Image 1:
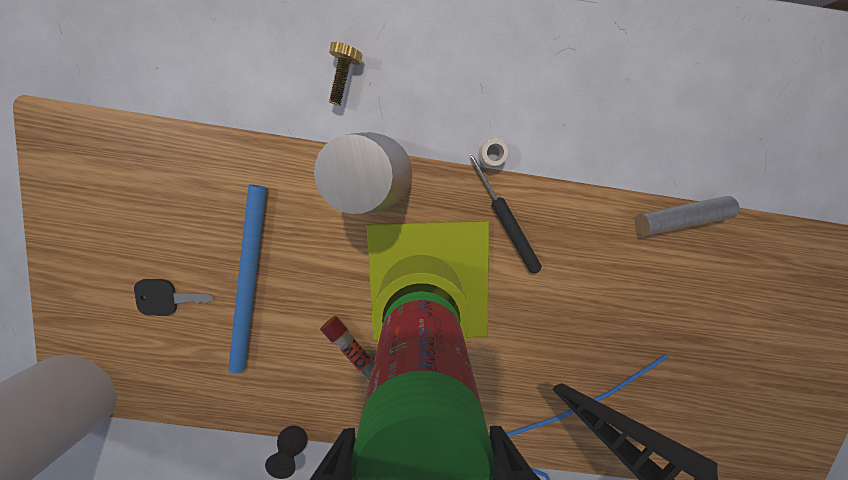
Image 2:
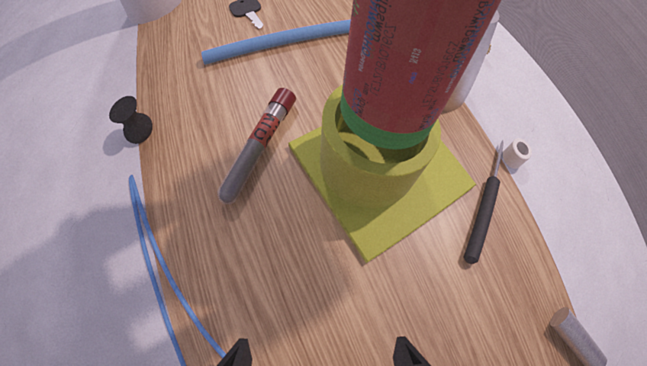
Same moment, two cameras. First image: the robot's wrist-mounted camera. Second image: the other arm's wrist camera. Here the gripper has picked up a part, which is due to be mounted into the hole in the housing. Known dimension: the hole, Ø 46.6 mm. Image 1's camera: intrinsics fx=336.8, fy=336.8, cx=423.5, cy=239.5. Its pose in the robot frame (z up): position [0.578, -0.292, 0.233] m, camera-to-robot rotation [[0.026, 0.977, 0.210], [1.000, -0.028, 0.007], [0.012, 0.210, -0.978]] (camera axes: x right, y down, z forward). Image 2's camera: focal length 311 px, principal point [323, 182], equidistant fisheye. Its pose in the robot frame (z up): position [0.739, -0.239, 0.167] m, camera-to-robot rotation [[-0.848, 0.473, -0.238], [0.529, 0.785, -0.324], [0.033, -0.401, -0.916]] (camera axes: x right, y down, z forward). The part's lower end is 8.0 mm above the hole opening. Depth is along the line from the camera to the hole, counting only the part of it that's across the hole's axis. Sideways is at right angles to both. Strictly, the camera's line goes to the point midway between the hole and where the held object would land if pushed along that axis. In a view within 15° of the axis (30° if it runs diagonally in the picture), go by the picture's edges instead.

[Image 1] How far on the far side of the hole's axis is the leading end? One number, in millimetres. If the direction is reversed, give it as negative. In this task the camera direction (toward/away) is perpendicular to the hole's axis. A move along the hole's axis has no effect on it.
-0.3
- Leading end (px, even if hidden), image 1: [421, 326]
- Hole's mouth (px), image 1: [421, 320]
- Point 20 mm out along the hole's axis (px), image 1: [421, 336]
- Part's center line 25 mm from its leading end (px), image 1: [421, 349]
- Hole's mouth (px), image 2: [383, 120]
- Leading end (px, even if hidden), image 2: [387, 110]
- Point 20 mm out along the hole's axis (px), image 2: [392, 93]
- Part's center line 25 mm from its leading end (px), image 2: [399, 72]
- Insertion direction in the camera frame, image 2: [-0.03, 0.40, 0.92]
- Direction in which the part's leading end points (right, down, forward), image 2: [-0.03, 0.40, 0.92]
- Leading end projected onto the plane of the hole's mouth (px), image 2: [383, 120]
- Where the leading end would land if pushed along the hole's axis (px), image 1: [421, 320]
